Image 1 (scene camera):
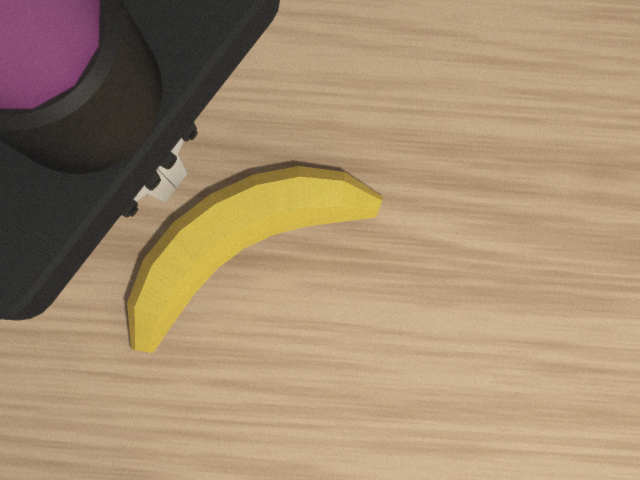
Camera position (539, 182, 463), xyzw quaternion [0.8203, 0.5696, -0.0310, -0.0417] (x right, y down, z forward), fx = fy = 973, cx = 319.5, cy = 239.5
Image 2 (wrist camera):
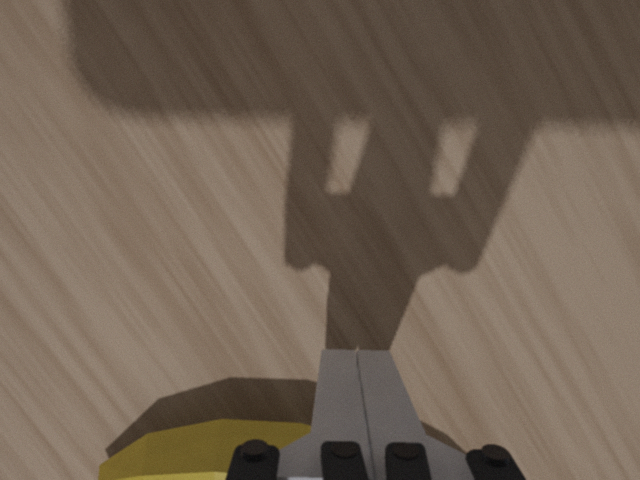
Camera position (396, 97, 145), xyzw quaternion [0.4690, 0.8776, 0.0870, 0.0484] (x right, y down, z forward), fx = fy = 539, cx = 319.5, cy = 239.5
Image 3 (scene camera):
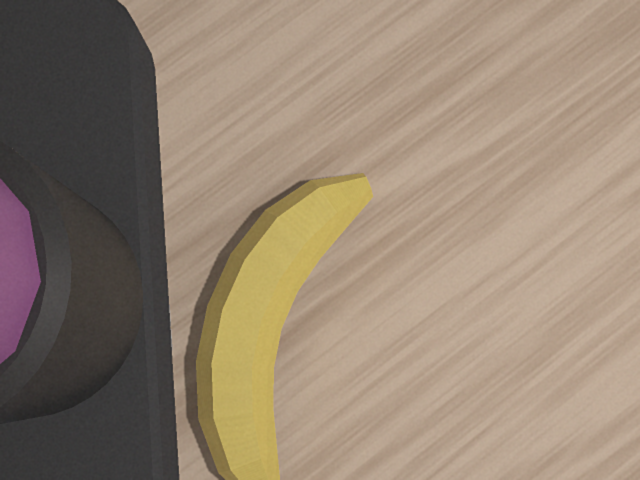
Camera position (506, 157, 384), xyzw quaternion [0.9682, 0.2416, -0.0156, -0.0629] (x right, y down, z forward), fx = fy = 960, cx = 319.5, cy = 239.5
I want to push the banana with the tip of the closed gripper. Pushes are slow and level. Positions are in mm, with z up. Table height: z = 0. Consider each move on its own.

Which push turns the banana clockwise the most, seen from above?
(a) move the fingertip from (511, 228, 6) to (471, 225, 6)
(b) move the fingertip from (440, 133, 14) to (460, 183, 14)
(b)
